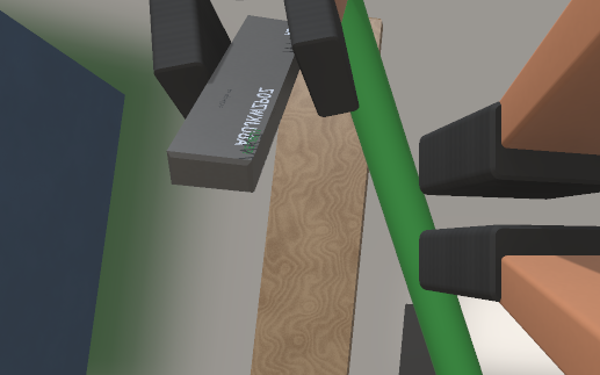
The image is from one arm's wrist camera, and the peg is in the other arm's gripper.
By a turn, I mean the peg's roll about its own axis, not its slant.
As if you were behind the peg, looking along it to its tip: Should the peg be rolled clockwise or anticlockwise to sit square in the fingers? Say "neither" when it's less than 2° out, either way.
Clockwise

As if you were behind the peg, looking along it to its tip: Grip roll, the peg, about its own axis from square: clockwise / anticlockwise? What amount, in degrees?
16° anticlockwise
